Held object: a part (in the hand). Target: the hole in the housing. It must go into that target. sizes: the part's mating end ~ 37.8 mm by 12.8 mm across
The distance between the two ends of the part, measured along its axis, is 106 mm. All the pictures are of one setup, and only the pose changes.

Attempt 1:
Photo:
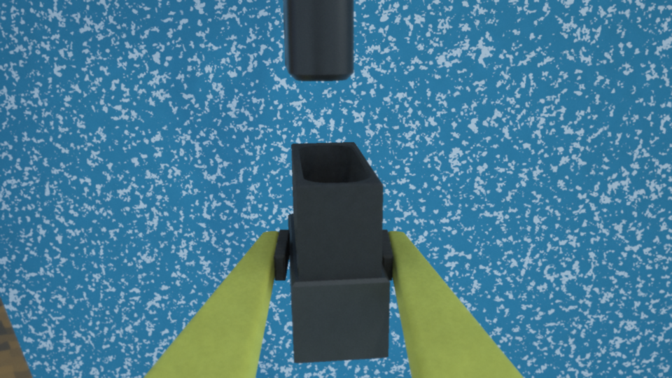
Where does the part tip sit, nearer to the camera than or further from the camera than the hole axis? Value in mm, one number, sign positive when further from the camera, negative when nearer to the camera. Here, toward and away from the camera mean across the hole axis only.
-1.7
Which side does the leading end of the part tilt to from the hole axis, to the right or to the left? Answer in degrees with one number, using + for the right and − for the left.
0
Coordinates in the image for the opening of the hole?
(330, 160)
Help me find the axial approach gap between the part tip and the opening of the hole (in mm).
19.9 mm

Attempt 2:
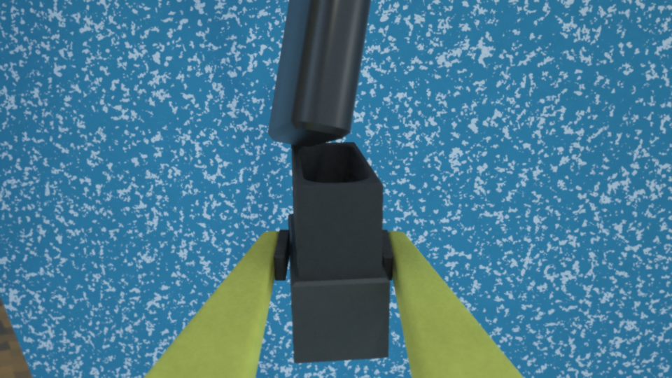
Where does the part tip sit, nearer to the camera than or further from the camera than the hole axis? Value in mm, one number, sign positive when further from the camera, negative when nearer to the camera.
-0.5
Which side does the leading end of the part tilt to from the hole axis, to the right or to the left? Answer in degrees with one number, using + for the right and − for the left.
-10
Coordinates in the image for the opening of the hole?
(330, 160)
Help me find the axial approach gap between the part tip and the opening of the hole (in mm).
5.3 mm

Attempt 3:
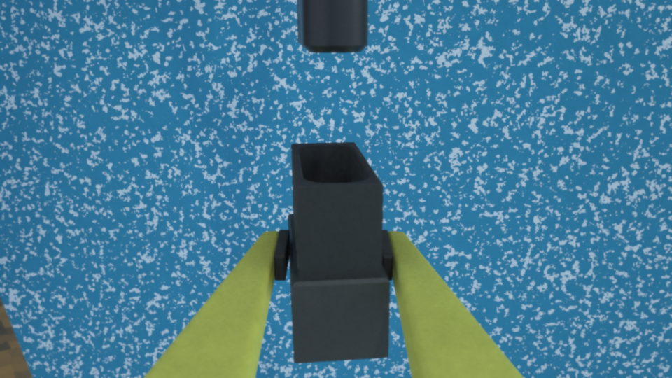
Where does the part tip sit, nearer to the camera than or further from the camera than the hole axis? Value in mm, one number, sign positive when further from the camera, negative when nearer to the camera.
0.0
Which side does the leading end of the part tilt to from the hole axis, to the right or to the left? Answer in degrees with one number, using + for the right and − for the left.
0
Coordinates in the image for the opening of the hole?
(330, 160)
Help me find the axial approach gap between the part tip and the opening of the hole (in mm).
25.1 mm

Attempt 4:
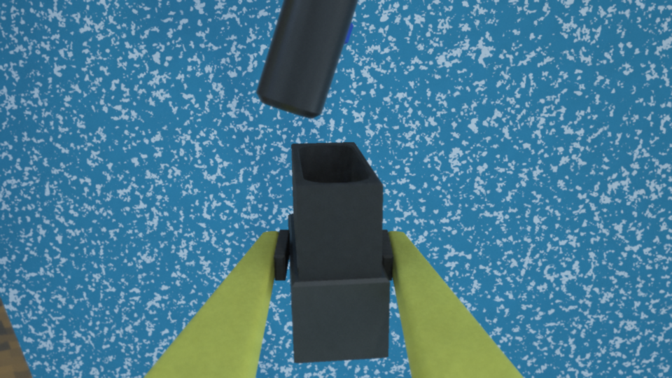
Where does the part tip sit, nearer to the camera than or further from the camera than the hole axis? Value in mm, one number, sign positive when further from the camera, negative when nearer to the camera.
-8.0
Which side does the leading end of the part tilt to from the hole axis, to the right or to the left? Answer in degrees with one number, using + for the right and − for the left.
-19
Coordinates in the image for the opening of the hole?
(330, 160)
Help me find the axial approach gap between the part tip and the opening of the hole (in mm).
13.9 mm

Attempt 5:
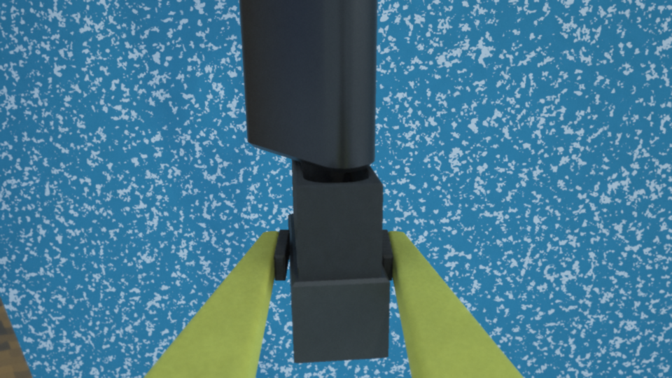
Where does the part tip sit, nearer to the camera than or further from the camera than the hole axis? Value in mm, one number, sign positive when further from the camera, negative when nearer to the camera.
1.0
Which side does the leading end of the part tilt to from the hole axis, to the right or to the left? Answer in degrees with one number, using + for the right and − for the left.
0
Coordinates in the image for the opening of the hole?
(330, 160)
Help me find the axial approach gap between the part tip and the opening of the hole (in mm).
1.2 mm
